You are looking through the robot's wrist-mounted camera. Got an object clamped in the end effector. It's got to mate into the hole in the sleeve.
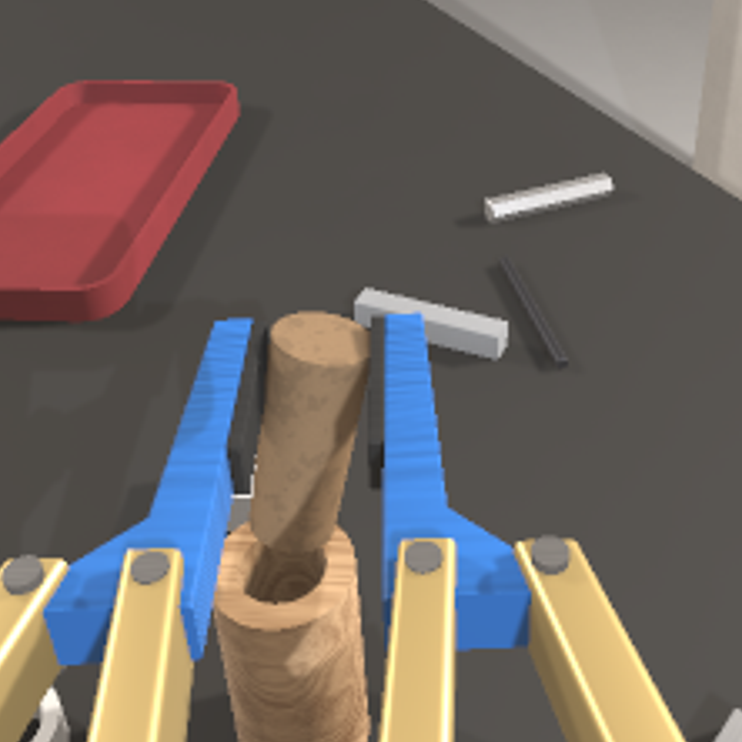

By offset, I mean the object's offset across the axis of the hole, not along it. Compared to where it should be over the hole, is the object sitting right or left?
right

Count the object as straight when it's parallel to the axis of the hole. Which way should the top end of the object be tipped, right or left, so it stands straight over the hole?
It should be tipped left.

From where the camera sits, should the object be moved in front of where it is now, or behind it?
behind

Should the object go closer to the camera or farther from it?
Farther

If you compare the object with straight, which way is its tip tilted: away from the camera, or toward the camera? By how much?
Toward the camera, 5 degrees
